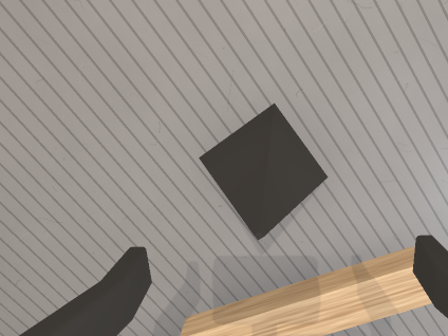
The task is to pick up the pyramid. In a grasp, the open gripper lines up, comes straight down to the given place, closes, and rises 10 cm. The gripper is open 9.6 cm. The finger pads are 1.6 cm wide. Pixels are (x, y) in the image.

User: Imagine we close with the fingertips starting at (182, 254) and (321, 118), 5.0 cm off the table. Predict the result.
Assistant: It's held firmly, and lifts cleanly.
